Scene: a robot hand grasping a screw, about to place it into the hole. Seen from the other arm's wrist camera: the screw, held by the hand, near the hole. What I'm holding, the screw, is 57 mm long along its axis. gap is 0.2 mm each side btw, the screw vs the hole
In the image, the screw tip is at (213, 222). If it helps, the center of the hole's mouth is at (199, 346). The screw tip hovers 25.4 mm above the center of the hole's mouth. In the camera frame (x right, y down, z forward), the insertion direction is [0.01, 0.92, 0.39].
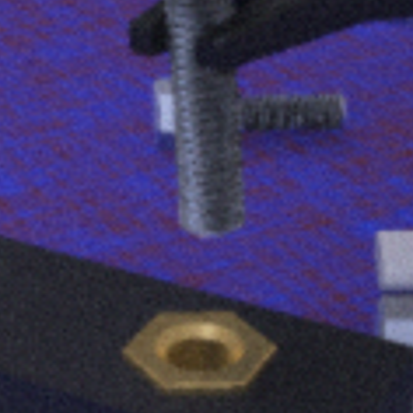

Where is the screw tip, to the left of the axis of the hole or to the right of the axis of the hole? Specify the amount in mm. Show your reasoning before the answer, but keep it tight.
Tip at (213, 222), hole at (199, 346)
Gap along the axis ≈ 25.4 mm
Pushed straight in, it lands at (209, 341)
Its miss has a component of 9.7 px right
Scale that way ≈ 5.37 px/mm
Offset = 9.7 / 5.37 = 1.8 mm
=> right, 1.8 mm

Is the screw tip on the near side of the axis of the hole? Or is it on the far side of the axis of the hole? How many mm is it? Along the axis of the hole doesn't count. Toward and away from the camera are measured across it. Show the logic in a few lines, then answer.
Tip at (213, 222), hole at (199, 346)
Gap along the axis ≈ 25.4 mm
Pushed straight in, it lands at (209, 341)
Its miss has a component of 5.7 px to the far side
Scale that way ≈ 2.93 px/mm
Offset = 5.7 / 2.93 = 1.9 mm
=> far side, 1.9 mm

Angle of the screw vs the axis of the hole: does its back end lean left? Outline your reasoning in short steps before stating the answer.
Tip at (213, 222)
30 mm back along its center line: (203, 66)
If it were straight, that would be at (217, 69)
The difference has a component of 14.0 px left
At about 5.82 px/mm, that's 14.0 / 5.82 = 2.4 mm
Its back end leans asin(2.4 / 30) = 5° that way, so its tip points right
=> yes
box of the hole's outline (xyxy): [166, 328, 233, 365]
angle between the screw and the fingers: 90 degrees
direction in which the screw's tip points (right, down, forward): [0.08, 0.94, 0.34]
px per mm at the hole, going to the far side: 2.9
